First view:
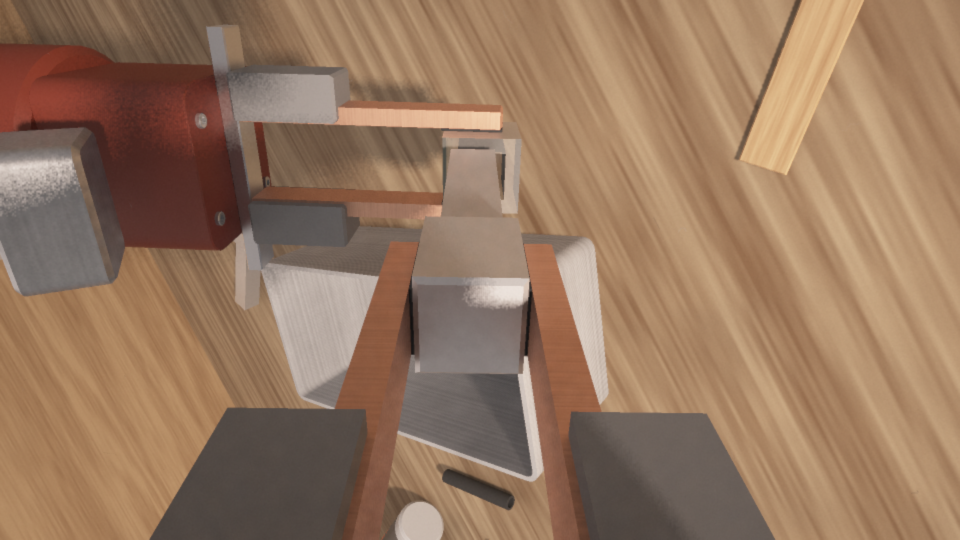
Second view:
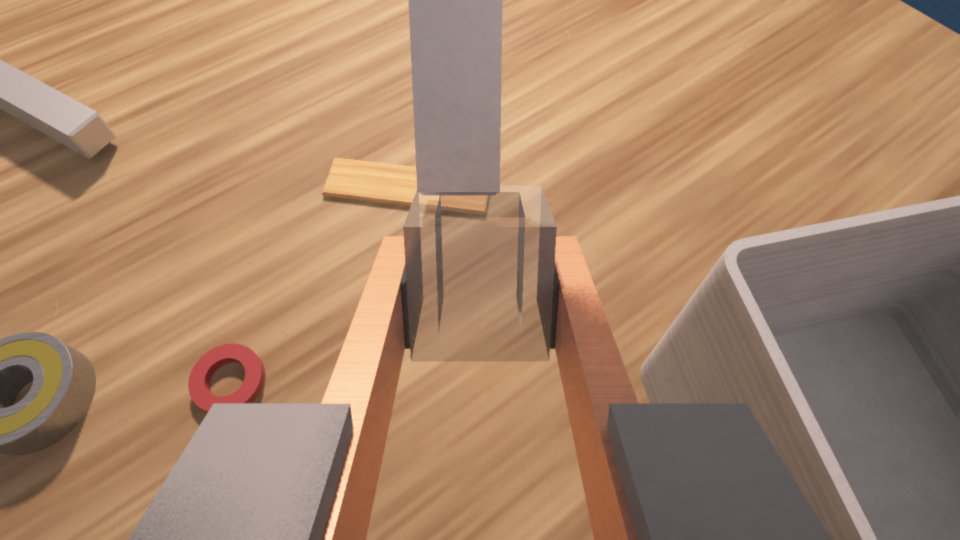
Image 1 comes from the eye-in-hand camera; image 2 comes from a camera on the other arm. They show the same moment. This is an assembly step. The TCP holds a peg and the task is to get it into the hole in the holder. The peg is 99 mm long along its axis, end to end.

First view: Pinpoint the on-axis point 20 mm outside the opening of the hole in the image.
(481, 195)
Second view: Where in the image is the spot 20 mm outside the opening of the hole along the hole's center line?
(479, 95)
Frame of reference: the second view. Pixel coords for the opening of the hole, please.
(479, 203)
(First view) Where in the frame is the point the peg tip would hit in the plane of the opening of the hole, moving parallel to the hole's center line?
(472, 166)
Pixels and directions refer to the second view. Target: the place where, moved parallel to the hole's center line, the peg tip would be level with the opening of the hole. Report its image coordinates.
(460, 208)
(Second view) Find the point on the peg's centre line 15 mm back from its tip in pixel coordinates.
(458, 101)
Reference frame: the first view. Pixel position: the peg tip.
(472, 169)
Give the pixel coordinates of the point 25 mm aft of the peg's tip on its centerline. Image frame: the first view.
(472, 194)
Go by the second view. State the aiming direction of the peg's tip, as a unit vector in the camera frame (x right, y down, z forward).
[0.00, 0.92, 0.40]
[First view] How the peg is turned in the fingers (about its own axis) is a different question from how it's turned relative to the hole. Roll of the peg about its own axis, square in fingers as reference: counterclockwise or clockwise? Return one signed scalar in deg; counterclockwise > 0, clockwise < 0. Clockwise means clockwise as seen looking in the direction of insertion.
0
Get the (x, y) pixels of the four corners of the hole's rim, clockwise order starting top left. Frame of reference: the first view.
(457, 152), (505, 153), (503, 199), (457, 198)
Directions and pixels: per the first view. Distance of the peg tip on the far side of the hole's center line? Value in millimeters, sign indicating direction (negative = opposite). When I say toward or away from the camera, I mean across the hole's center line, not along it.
-3.8
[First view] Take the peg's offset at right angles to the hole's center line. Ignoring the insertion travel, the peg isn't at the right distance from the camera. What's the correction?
Move it farther from the camera.
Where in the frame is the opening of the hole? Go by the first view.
(481, 176)
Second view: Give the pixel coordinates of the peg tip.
(459, 186)
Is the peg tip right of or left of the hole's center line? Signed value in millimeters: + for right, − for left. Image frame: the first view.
-2.9
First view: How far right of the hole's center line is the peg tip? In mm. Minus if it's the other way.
-2.9
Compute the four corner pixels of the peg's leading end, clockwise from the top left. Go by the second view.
(429, 177), (492, 177), (494, 195), (423, 195)
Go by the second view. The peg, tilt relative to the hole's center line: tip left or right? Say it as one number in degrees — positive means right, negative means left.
0
